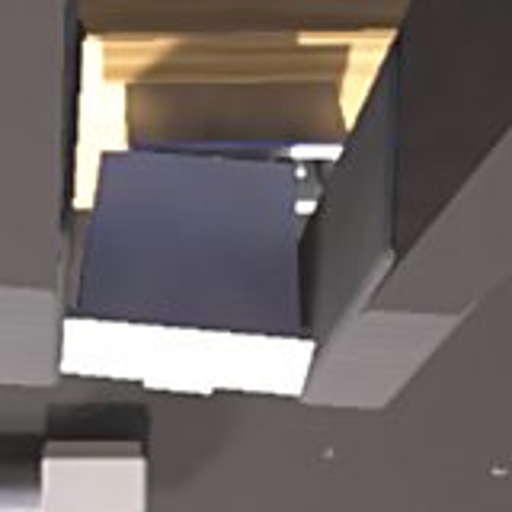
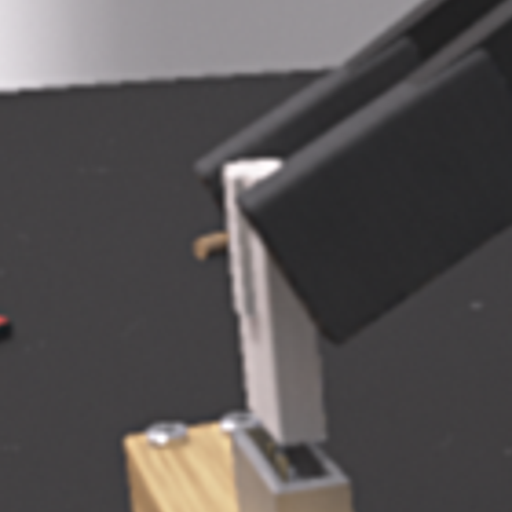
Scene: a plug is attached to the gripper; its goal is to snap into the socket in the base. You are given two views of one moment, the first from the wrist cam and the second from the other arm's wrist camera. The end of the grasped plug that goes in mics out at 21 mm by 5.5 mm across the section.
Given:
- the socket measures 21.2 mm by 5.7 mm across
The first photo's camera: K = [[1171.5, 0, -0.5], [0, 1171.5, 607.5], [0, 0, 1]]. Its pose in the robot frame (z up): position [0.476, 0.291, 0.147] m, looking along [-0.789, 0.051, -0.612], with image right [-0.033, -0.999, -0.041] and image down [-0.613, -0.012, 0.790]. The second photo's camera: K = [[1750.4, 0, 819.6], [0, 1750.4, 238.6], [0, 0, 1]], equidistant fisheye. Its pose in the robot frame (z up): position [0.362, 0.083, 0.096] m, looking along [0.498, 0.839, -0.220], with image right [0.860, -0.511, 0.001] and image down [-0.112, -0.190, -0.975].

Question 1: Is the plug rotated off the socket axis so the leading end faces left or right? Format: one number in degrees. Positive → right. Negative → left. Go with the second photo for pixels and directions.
1
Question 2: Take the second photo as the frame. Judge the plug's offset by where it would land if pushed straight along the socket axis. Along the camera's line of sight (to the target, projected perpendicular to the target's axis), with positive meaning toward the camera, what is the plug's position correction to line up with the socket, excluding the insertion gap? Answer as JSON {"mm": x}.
{"mm": 4.8}
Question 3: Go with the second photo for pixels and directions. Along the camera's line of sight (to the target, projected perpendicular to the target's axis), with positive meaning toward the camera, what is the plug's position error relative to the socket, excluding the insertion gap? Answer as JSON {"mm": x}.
{"mm": -4.8}
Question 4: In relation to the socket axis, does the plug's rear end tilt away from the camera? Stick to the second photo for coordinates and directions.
yes
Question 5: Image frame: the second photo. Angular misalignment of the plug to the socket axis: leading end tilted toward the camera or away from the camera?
toward
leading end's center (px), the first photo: (193, 177)
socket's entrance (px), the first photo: (233, 180)
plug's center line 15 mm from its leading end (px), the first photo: (189, 260)
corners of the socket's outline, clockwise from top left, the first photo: (138, 157), (336, 156), (326, 203), (135, 204)
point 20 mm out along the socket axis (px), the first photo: (249, 293)
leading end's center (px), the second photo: (286, 424)
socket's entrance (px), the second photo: (285, 451)
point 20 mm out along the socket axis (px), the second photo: (271, 282)
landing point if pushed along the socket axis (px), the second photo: (287, 437)
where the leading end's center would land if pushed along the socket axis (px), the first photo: (192, 169)
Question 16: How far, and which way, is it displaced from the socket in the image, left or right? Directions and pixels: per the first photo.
4.2 mm left
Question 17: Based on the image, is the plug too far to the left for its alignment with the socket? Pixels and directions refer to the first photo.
Yes
